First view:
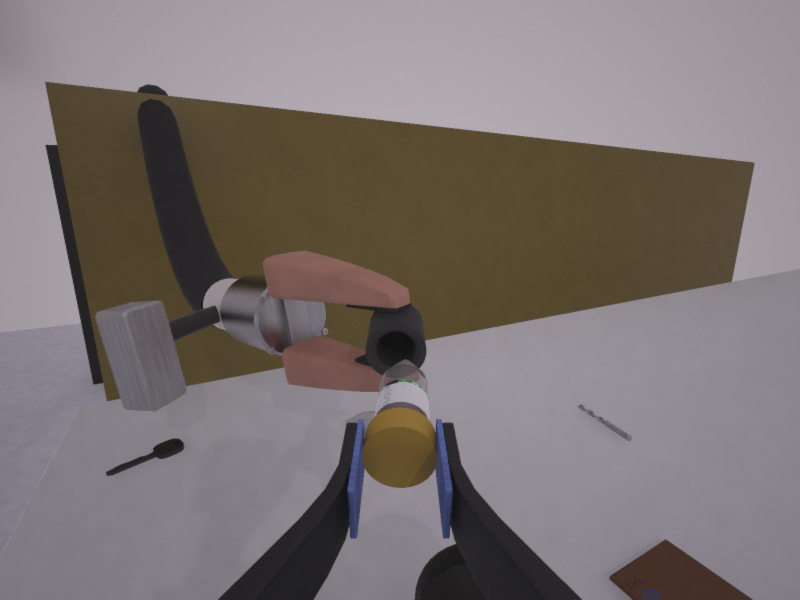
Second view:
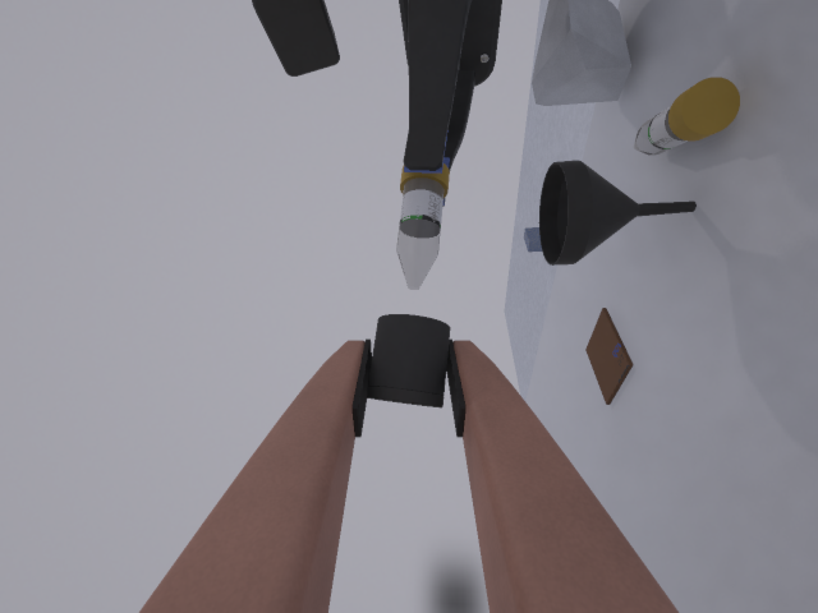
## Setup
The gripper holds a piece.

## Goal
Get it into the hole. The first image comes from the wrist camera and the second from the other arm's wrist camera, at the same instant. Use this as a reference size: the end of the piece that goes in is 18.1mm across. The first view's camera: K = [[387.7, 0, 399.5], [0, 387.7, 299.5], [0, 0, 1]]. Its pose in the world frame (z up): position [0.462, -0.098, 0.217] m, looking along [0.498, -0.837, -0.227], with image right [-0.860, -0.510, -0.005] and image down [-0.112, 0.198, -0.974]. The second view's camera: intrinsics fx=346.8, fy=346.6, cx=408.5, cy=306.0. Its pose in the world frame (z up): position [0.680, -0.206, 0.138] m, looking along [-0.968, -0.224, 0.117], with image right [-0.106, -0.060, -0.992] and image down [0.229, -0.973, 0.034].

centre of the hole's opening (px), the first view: (395, 351)
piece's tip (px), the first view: (405, 364)
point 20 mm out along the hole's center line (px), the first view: (395, 374)
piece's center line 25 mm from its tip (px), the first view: (403, 398)
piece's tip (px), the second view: (413, 288)
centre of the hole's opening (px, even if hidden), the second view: (414, 324)
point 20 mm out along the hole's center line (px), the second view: (419, 277)
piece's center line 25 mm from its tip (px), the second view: (419, 233)
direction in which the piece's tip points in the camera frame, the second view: [-0.10, 0.96, -0.24]
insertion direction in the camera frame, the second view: [-0.13, 0.95, -0.28]
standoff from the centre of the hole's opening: 16.4 mm
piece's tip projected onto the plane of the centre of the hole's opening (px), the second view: (408, 326)
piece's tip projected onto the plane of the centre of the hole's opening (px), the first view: (405, 346)

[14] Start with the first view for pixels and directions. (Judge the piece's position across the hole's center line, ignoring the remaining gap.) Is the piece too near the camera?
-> Yes

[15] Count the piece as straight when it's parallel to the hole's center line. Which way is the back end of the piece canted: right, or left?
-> It's canted left.

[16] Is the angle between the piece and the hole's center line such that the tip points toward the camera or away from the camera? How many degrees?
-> away, 1°

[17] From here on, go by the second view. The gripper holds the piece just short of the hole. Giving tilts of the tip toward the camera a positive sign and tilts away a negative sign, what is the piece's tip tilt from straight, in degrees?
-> -3°

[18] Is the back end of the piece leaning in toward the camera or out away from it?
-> toward
